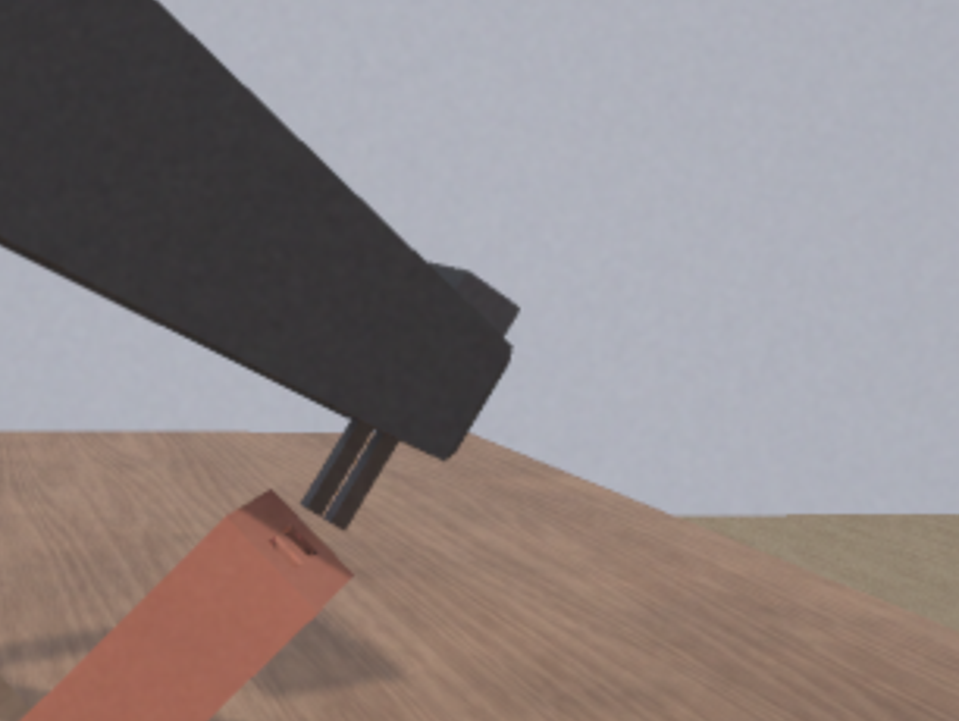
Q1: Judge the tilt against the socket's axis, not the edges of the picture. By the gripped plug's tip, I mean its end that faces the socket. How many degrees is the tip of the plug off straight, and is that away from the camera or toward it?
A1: 15°, toward the camera
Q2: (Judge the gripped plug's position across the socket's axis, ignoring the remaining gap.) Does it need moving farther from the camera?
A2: No.
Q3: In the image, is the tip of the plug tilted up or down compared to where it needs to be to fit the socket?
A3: down
